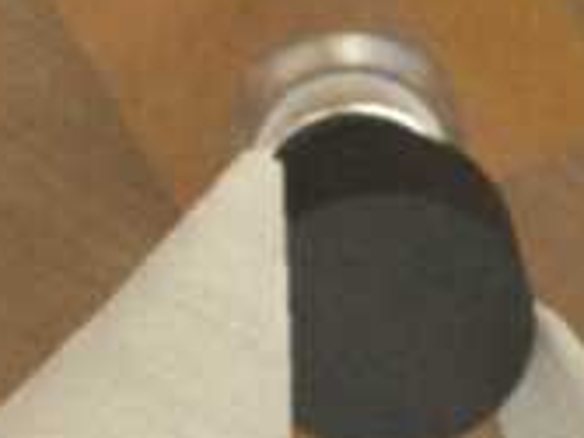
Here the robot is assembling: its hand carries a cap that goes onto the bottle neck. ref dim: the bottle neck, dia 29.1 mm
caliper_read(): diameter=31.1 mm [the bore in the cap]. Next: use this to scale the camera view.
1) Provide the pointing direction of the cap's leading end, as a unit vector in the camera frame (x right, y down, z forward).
[0.02, -0.29, 0.96]

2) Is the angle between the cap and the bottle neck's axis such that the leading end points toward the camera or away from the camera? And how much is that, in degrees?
6 deg toward

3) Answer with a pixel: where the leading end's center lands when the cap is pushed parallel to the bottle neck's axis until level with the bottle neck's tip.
(372, 207)

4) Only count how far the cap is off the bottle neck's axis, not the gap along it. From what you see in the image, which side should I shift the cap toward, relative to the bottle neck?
The left

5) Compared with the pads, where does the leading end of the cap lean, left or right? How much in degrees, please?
1 deg left

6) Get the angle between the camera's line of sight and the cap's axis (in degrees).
31

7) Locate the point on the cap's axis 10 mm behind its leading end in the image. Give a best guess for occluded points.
(382, 295)

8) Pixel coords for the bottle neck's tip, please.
(356, 208)

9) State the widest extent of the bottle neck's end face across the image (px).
203

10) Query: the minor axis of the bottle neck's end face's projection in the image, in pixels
191

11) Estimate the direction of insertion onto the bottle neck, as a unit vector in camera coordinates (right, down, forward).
[-0.03, -0.18, 0.98]

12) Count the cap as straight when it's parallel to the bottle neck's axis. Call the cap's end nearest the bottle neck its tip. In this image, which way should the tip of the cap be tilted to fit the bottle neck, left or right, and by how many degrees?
Left, 4 degrees

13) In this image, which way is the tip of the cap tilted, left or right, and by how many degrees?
Right, 4 degrees

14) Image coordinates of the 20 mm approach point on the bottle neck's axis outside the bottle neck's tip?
(366, 275)

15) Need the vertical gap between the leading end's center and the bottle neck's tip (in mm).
13.3

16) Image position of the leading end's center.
(380, 249)

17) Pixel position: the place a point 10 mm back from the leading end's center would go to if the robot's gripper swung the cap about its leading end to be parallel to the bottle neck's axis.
(387, 286)

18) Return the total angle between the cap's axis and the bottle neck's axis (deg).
7
